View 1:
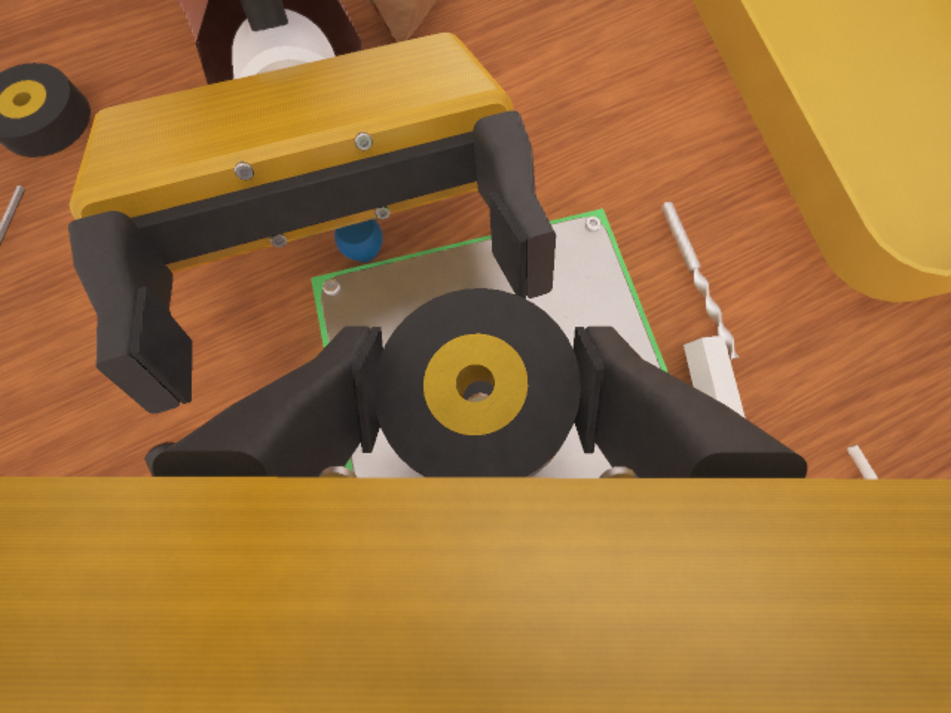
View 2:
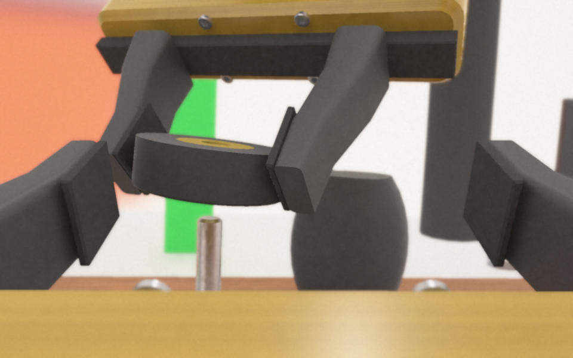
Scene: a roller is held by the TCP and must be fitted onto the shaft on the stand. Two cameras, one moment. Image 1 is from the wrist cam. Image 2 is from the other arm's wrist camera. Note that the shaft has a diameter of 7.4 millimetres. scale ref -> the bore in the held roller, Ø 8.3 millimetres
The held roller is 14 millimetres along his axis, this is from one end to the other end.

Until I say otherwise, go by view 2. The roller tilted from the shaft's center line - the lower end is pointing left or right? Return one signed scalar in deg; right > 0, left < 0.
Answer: -5
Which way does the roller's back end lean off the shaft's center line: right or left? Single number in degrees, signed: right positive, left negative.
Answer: 5
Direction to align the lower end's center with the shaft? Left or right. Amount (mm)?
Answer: Right, 0.2 mm
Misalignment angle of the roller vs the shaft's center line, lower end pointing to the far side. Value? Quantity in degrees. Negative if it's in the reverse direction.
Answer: 2
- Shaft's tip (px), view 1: (480, 406)
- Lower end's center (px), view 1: (480, 397)
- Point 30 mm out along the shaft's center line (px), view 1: (481, 373)
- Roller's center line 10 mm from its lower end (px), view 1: (476, 387)
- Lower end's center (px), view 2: (210, 190)
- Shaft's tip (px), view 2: (210, 217)
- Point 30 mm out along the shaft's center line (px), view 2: (213, 114)
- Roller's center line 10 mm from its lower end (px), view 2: (214, 156)
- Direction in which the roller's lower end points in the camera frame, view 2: [-0.13, 0.98, 0.13]
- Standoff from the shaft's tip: 8.2 mm
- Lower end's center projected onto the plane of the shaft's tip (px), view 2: (209, 217)
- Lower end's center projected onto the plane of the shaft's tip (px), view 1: (480, 404)
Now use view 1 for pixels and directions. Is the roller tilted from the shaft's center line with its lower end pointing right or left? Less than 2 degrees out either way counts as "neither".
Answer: Right
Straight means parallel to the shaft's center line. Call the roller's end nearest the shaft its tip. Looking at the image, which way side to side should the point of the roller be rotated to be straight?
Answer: Left
